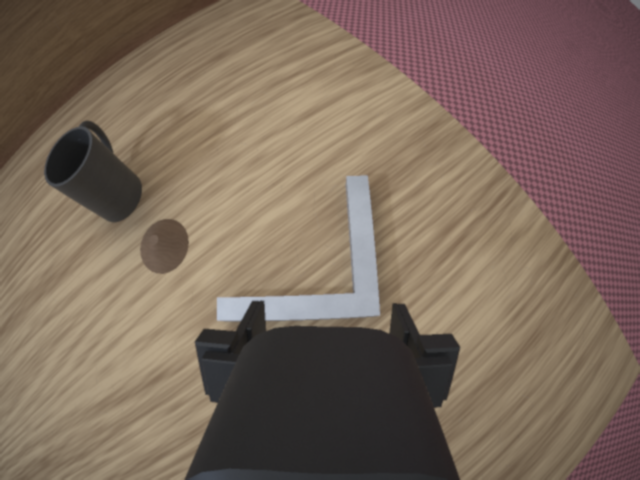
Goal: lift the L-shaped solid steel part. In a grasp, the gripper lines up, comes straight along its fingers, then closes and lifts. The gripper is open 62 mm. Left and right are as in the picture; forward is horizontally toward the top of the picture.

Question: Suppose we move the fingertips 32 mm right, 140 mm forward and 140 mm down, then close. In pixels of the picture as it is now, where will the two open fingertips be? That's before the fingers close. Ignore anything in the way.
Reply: (327, 184) and (387, 186)

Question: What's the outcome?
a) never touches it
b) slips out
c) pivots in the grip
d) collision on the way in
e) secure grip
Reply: c
